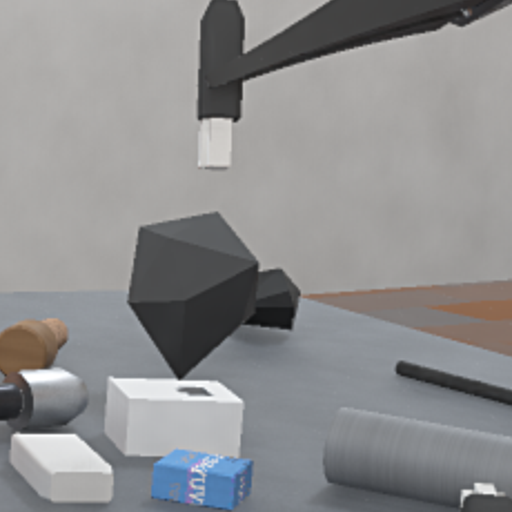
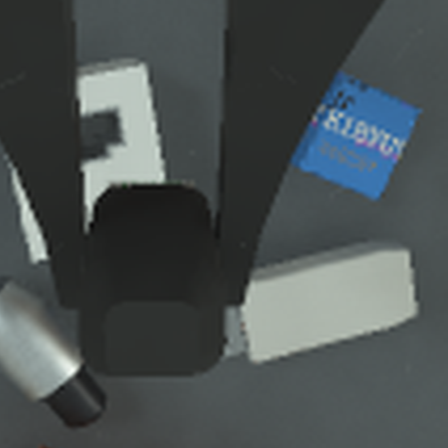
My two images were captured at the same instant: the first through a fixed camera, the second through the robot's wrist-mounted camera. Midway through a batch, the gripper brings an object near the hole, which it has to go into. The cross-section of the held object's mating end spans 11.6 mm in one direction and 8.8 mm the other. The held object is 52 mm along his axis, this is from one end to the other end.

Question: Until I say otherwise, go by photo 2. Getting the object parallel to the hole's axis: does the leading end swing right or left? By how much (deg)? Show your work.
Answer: Leading end at [151, 203]
50 mm back along its center line: [152, 332]
If it were straight, that would be at [249, 315]
The difference has a component of 94.8 px left
At about 10.26 px/mm, that's 94.8 / 10.26 = 9.2 mm
Its tail end leans asin(9.2 / 50) = 11° that way, so its leading end points right
Answer: 11 deg left
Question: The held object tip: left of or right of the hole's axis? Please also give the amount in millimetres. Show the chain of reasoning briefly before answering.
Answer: Leading end at [151, 203], hole at [89, 132]
Gap along the axis ≈ 70.1 mm
Pushed straight in, it lands at [85, 130]
Its miss has a component of 4.3 px left
Scale that way ≈ 5.02 px/mm
Offset = 4.3 / 5.02 = 0.9 mm
Answer: 0.9 mm left
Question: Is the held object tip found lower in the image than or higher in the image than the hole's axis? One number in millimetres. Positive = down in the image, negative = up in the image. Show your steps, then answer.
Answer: Leading end at [151, 203], hole at [89, 132]
Gap along the axis ≈ 70.1 mm
Pushed straight in, it lands at [85, 130]
Its miss has a component of 1.8 px up in the image
Scale that way ≈ 4.79 px/mm
Offset = 1.8 / 4.79 = 0.4 mm
Answer: -0.4
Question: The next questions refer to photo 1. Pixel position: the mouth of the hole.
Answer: [196, 391]
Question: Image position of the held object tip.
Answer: [217, 168]
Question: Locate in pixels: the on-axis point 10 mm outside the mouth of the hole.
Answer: [199, 360]
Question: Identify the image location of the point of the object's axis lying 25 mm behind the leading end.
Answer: [220, 87]
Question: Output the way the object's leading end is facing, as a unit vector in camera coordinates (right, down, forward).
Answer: [-0.04, 1.00, -0.04]
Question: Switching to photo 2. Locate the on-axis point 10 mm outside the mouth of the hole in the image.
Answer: [96, 139]
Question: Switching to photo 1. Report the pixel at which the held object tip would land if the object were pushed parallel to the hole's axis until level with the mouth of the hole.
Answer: [197, 390]
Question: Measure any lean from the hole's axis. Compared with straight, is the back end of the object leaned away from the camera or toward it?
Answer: Away from the camera
